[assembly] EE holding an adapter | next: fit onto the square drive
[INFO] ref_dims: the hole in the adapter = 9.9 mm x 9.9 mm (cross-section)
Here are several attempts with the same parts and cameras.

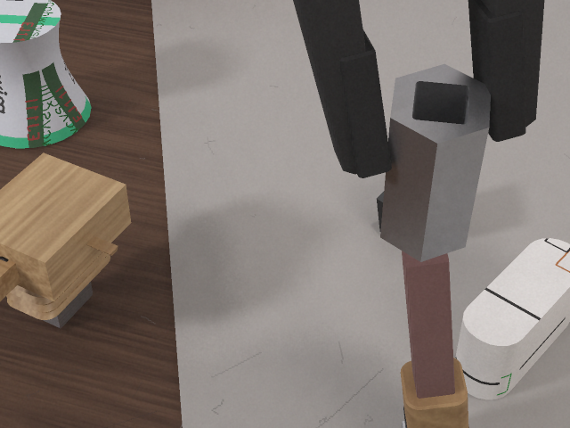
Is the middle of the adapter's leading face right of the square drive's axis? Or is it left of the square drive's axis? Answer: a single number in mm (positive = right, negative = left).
0.4
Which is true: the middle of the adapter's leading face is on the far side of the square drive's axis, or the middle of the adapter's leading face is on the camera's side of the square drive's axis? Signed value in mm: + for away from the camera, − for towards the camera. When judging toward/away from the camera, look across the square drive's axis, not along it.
-3.0
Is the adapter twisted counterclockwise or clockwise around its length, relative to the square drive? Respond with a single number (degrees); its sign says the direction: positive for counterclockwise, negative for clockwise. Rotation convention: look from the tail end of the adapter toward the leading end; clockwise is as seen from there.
-12.4
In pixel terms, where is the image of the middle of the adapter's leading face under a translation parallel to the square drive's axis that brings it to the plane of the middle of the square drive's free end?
(426, 259)

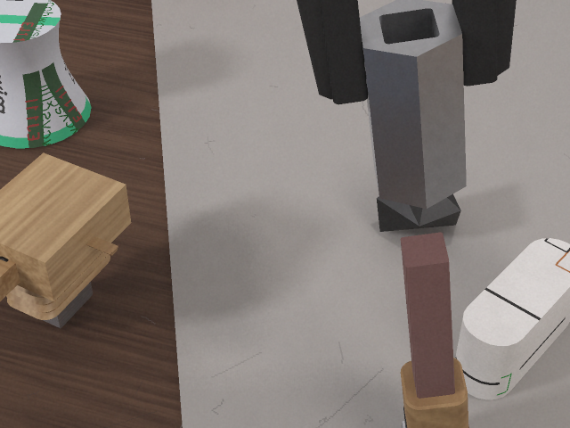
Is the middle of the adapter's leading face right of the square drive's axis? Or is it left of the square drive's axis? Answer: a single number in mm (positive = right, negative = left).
0.0
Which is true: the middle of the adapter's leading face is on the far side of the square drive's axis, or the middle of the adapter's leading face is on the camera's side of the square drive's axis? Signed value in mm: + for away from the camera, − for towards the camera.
0.0
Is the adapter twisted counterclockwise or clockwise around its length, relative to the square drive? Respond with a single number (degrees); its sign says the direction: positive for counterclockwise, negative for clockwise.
0.0
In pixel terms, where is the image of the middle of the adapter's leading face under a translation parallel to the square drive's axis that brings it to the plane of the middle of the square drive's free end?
(424, 249)

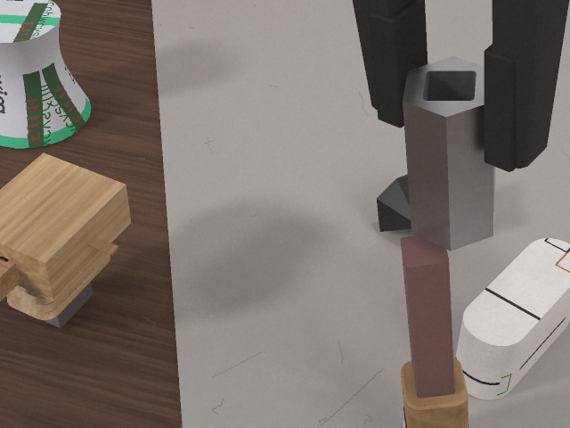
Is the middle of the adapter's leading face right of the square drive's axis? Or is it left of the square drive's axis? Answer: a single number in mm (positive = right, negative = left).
6.8
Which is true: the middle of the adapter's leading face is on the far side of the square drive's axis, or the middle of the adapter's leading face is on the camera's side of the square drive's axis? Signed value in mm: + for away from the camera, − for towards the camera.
6.1
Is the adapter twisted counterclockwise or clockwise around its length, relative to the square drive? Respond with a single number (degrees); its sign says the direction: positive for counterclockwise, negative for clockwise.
-13.4
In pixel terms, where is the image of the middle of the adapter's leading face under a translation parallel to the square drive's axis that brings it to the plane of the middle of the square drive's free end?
(454, 228)

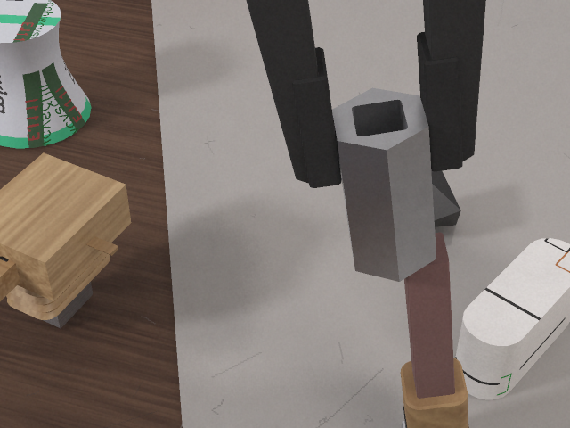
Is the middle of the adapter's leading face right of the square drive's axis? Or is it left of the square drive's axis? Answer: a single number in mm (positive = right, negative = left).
-6.9
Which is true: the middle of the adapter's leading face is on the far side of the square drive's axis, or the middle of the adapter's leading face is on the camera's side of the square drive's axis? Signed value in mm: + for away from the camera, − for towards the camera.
-0.9
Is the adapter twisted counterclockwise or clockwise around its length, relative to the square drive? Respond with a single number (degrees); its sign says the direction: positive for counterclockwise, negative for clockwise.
1.5
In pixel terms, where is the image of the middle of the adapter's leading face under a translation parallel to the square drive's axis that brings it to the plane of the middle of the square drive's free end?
(393, 255)

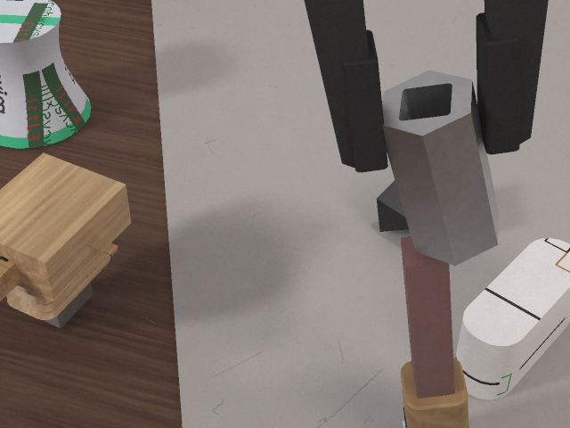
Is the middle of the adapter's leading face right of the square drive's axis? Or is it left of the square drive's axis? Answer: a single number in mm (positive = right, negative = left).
7.3
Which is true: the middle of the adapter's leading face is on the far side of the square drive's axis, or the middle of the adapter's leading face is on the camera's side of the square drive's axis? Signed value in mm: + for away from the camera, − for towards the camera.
0.9
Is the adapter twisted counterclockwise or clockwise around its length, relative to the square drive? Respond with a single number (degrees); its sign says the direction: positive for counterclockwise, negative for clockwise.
-12.0
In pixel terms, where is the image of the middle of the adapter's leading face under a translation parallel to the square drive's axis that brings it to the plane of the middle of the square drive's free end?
(457, 245)

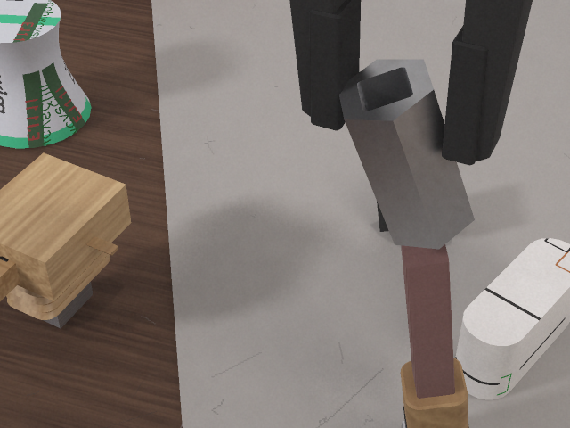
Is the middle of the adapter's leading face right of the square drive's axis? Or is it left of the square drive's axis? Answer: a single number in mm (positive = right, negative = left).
1.7
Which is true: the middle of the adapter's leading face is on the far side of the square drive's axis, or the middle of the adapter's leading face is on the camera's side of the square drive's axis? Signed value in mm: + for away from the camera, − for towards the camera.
1.4
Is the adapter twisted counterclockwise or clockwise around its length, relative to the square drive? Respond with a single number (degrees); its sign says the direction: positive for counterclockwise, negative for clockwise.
2.1
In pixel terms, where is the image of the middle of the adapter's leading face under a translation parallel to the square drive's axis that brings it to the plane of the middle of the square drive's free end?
(431, 244)

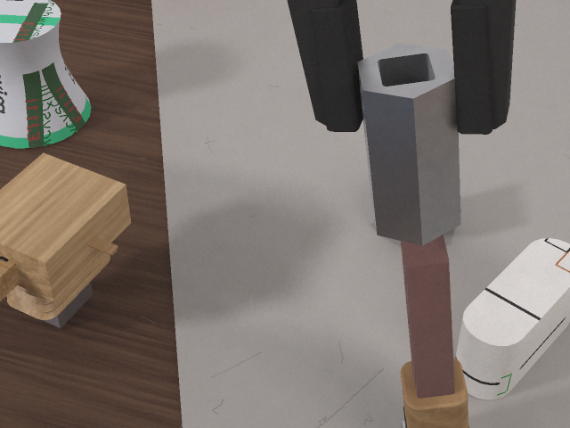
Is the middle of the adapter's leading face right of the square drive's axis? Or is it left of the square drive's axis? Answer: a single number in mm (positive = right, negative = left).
-1.3
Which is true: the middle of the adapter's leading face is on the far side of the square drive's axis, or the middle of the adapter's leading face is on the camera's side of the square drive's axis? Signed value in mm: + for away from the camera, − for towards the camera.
-0.2
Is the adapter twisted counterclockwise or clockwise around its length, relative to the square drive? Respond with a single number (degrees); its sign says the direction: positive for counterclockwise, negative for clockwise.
0.3
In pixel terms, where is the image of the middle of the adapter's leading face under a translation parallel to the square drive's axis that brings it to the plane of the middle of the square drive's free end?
(418, 250)

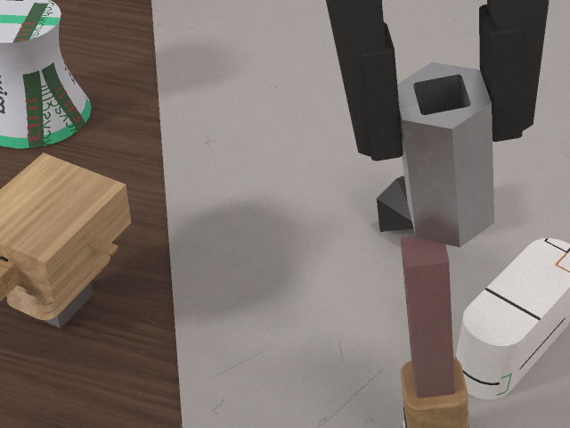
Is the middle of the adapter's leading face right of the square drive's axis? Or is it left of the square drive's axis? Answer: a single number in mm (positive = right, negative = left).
6.2
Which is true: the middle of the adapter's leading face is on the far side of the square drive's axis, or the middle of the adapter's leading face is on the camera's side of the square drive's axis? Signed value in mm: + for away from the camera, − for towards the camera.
9.7
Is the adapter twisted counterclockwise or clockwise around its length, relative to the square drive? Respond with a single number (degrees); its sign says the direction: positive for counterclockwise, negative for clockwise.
2.1
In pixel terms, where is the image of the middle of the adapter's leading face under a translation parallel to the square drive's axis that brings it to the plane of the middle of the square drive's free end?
(450, 217)
